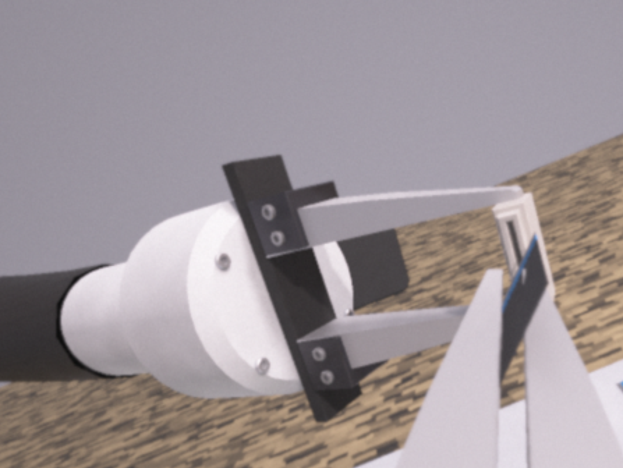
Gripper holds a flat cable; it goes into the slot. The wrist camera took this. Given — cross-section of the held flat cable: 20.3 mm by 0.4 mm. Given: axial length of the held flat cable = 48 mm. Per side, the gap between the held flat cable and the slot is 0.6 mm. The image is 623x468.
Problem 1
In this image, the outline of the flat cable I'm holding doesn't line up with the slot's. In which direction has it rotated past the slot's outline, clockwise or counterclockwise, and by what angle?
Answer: Clockwise, 38°.
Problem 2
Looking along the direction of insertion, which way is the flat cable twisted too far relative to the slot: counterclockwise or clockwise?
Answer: clockwise
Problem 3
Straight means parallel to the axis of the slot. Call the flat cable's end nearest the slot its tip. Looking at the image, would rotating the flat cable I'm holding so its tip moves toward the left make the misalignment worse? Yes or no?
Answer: Yes
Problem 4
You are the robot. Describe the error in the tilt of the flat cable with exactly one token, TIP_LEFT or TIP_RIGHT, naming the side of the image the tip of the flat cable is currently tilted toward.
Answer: TIP_LEFT
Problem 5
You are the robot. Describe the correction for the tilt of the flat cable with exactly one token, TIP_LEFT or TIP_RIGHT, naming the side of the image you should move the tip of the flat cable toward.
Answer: TIP_RIGHT
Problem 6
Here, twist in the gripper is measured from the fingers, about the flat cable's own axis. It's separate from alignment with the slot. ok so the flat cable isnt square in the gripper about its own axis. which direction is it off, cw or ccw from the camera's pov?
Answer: cw
